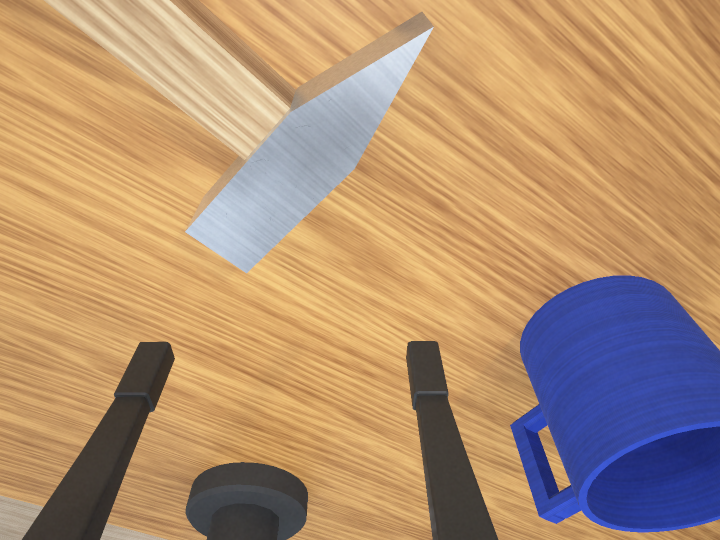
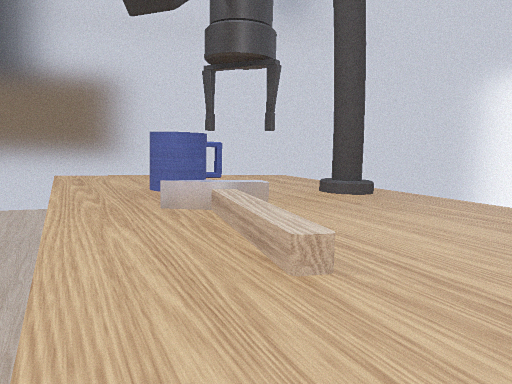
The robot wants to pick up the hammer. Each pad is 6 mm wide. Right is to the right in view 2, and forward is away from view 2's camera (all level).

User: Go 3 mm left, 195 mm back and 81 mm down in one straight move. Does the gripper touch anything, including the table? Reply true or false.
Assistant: true
